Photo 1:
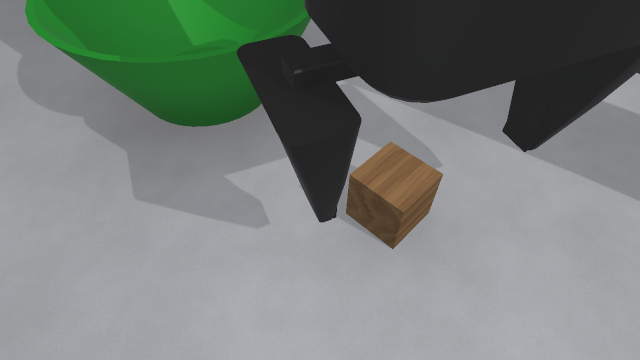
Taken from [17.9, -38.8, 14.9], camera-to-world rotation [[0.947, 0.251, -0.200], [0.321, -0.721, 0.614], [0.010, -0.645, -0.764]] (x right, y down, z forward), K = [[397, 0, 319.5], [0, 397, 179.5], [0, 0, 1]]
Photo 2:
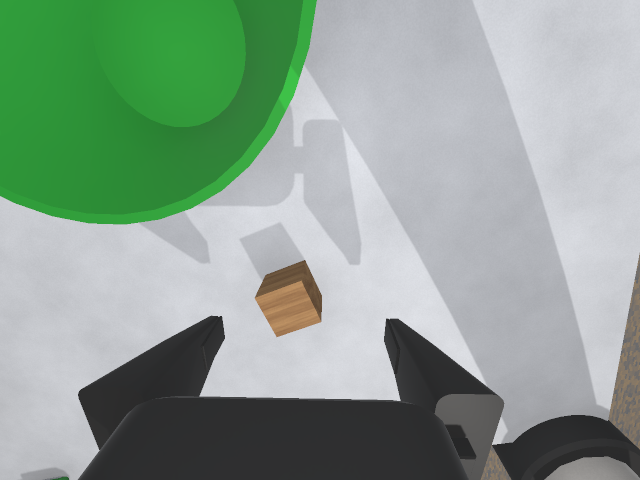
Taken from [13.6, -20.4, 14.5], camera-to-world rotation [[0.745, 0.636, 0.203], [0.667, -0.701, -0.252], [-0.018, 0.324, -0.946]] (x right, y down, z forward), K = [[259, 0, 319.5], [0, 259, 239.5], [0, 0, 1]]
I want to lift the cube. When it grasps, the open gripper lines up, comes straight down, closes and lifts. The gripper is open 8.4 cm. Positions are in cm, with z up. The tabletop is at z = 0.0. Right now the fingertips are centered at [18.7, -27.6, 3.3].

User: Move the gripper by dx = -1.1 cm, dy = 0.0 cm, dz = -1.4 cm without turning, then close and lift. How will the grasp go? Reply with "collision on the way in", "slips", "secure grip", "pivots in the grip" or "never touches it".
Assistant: secure grip

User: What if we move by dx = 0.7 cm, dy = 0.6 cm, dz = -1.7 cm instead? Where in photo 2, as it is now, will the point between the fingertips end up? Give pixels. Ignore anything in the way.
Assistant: [321, 309]

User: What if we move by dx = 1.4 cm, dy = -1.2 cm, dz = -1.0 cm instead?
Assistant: [310, 344]

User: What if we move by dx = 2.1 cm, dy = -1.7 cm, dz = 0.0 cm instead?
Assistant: [311, 368]

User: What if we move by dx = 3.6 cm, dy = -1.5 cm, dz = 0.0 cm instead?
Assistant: [335, 380]
